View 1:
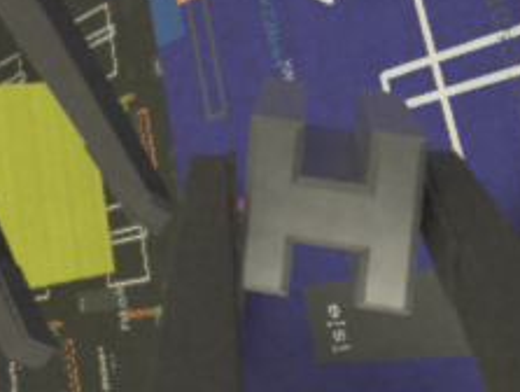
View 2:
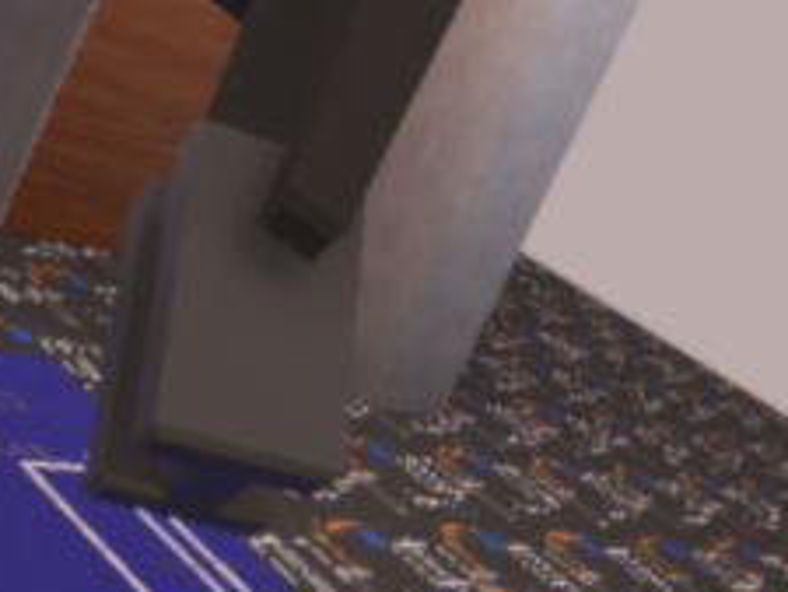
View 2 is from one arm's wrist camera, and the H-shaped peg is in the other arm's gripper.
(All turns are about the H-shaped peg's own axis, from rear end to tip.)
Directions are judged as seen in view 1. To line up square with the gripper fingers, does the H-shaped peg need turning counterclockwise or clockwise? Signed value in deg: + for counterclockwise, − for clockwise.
+8

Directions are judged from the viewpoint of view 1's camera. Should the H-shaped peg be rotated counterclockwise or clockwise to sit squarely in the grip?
Counterclockwise

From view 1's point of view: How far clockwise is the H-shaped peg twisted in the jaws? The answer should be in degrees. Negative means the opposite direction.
+8
